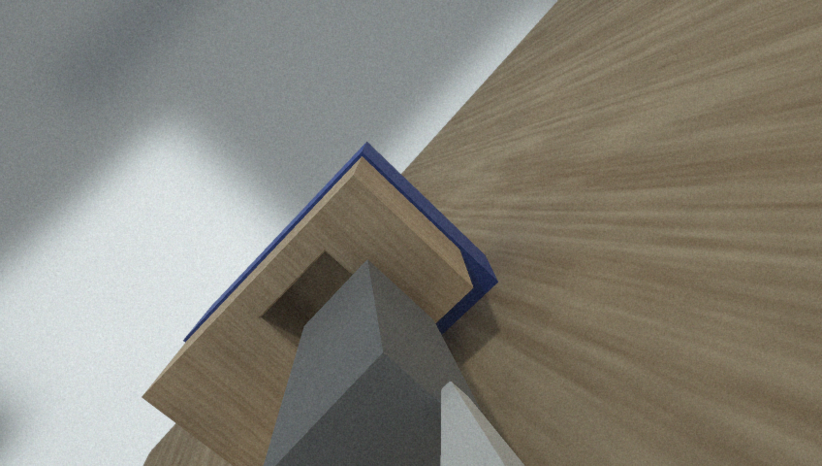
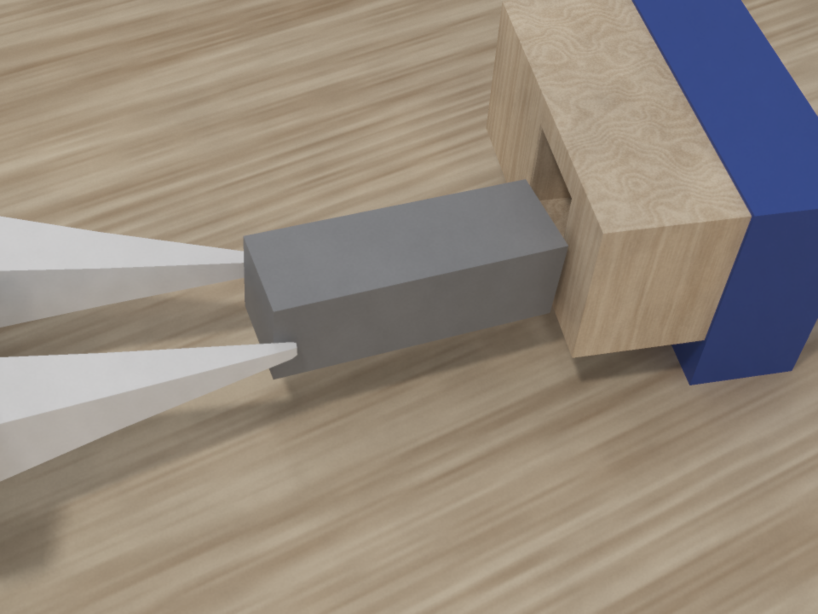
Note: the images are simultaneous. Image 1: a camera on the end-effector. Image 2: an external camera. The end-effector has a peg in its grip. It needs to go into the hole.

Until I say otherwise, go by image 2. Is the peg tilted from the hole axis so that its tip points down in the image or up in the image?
Up

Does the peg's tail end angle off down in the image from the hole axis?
Yes

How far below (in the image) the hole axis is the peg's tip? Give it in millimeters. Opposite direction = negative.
+14.9

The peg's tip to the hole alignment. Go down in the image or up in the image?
Up

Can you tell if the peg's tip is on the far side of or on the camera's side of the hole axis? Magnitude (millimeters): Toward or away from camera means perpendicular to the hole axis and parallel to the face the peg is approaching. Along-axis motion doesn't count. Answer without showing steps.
1.0 mm to the far side

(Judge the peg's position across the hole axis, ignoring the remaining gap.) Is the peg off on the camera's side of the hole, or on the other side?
the other side

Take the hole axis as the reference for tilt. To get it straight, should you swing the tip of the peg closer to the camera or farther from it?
closer

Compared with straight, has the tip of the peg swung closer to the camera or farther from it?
farther

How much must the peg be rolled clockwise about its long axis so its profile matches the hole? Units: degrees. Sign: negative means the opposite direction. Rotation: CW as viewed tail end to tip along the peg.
0
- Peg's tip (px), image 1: (369, 322)
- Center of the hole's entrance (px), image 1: (328, 316)
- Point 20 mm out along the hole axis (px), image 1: (321, 341)
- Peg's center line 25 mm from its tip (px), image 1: (372, 345)
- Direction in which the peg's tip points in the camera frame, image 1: [-0.11, -0.12, 0.99]
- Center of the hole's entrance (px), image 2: (547, 200)
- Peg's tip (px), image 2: (537, 246)
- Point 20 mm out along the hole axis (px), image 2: (490, 206)
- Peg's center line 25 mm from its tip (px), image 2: (470, 261)
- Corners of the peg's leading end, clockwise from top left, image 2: (525, 179), (568, 245), (550, 312), (510, 246)
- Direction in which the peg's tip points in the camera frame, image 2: [0.93, -0.21, 0.30]
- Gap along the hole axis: 4.8 mm
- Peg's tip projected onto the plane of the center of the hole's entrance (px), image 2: (551, 244)
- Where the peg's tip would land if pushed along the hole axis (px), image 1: (370, 317)
